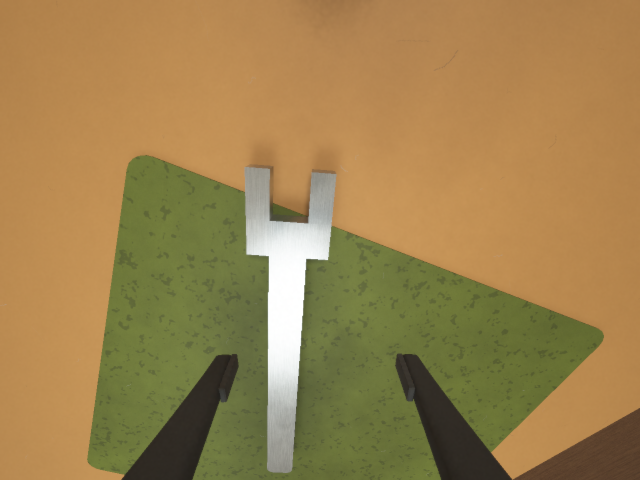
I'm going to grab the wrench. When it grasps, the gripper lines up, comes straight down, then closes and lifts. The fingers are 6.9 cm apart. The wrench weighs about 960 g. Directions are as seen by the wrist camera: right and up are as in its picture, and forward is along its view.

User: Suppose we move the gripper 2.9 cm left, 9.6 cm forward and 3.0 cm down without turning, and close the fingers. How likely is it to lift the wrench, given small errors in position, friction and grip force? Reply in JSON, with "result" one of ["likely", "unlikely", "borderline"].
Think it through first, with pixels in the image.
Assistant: Open fingertips: (239, 343) and (325, 342)
Their height above the table: 1.0 cm
Way in: clear.
The fingers overlap it by 0.5 cm from their tips.
Width at the pads: 2.5 cm
Once gripped, the pads press on it about 5° from head-on.
Weight: about 960 g
Center of mass: (285, 340), 0.2 cm horizontally from the middle of where it's gripped
The pads can hold that.
Answer: {"result": "likely"}

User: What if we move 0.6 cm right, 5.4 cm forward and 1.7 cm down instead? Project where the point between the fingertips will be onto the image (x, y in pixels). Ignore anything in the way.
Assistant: (328, 348)

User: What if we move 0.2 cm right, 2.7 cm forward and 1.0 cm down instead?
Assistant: (322, 355)

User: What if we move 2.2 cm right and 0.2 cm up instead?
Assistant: (367, 354)
